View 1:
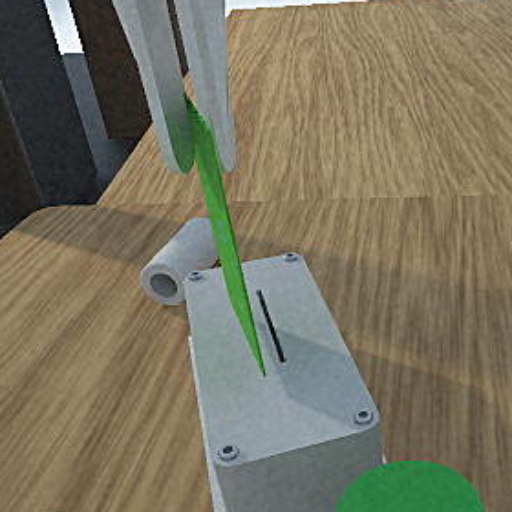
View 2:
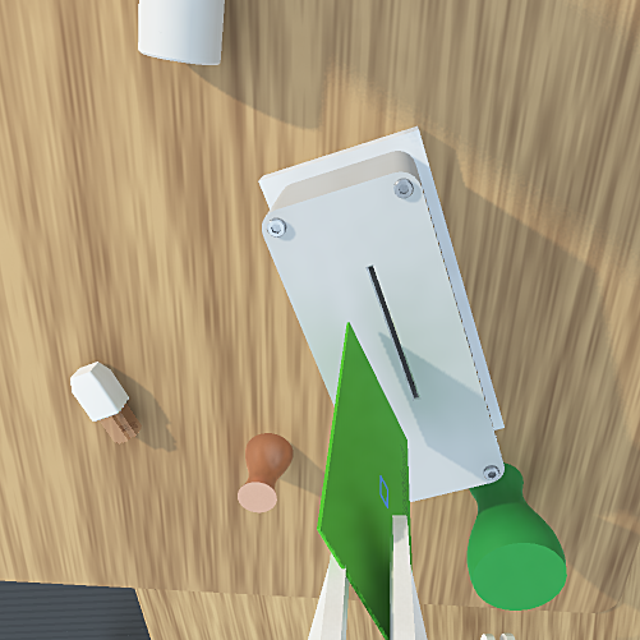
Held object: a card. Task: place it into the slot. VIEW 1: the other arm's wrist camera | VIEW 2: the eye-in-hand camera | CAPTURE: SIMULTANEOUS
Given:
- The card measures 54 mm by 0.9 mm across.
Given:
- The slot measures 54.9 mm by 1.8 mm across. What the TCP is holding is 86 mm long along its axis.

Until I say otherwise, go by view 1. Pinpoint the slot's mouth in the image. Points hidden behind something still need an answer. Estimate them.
(270, 322)

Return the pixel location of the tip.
(246, 335)

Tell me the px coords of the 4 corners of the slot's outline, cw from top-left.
(257, 291), (261, 290), (285, 359), (280, 361)

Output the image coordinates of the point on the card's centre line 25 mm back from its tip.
(233, 278)

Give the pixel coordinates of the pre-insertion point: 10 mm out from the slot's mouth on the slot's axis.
(266, 301)

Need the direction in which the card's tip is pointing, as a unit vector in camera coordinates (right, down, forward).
[0.06, 0.81, 0.58]

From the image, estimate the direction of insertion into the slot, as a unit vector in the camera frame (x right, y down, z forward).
[0.05, 0.83, 0.56]

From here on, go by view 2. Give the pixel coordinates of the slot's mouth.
(394, 336)

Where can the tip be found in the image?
(378, 383)

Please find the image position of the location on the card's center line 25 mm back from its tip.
(376, 430)

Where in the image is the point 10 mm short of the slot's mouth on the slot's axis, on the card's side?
(395, 350)

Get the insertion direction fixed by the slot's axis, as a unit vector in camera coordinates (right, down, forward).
[0.01, -0.38, 0.92]

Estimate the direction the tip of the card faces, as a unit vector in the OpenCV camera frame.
[0.02, -0.41, 0.91]

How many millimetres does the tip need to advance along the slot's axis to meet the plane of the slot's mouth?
5.3 mm

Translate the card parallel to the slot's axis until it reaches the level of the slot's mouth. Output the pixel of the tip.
(378, 375)

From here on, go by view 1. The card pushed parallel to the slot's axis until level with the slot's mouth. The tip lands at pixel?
(249, 347)

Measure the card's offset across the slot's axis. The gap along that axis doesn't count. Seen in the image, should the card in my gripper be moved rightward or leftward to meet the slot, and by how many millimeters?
Rightward, 9.5 mm

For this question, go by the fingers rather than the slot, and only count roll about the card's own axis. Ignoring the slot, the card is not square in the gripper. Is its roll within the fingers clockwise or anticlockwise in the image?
Anticlockwise

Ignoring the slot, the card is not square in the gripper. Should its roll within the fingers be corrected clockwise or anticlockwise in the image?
Clockwise

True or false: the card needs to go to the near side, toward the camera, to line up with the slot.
False

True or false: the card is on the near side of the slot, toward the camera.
True

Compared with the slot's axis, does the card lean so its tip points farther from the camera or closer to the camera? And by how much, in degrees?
1 degree farther

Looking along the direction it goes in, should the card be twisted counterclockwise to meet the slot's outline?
No.
